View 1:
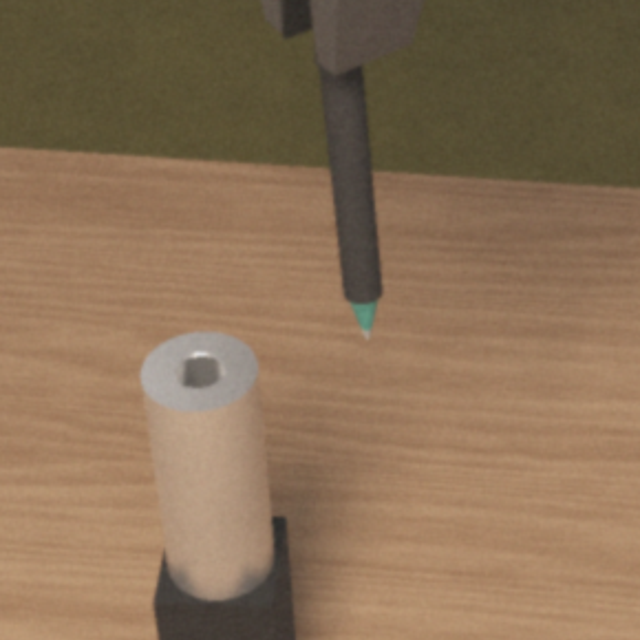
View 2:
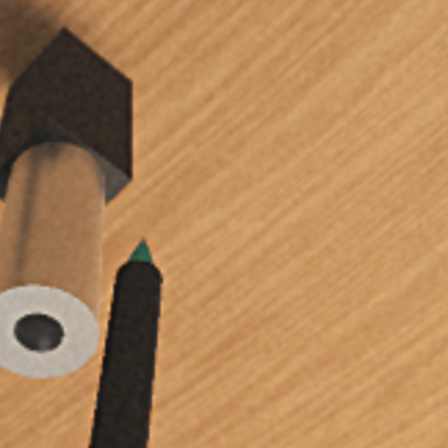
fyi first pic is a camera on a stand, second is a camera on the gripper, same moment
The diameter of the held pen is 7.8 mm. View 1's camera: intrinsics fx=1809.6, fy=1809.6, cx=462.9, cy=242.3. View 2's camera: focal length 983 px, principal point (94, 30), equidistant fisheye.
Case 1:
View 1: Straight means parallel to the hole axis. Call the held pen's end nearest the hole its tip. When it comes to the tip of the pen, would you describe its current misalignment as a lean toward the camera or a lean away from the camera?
Toward

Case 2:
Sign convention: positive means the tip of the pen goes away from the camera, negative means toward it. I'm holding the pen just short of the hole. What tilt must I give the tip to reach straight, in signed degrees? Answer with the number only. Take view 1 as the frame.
3

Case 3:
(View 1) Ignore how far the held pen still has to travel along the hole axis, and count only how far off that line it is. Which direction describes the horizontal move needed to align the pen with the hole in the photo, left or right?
Left

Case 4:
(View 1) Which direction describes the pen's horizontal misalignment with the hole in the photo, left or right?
Right

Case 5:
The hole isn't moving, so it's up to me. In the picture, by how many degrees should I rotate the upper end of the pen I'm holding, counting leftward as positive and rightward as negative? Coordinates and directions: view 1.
-3°

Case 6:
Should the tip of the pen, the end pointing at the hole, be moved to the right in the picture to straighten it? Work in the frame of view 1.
No

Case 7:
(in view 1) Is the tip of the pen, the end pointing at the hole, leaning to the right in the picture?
Yes
